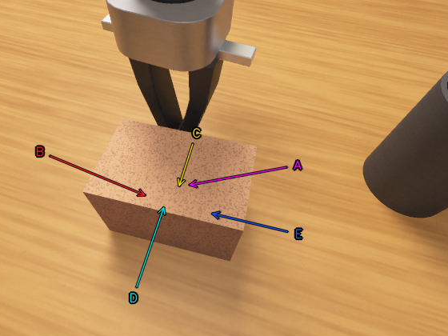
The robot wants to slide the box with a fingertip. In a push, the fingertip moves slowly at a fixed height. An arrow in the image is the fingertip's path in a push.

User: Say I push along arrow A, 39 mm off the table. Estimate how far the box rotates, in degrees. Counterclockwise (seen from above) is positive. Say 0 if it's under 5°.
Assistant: 0
